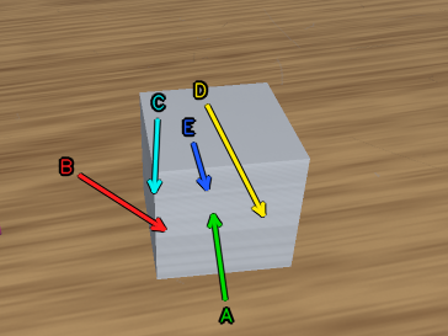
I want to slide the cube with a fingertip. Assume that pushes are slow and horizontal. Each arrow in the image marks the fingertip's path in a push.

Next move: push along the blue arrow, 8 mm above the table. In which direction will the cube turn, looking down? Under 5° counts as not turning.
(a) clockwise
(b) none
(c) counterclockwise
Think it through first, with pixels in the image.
The push goes from [193, 144] to [206, 188].
In the image, it goes mostly down.
The center of mass is at [213, 177]. Projected to the push's height, it's at [212, 208].
The push's line passes through the center of mass.
Pushing down, through the center of mass, slides it with almost no turn.
Answer: b
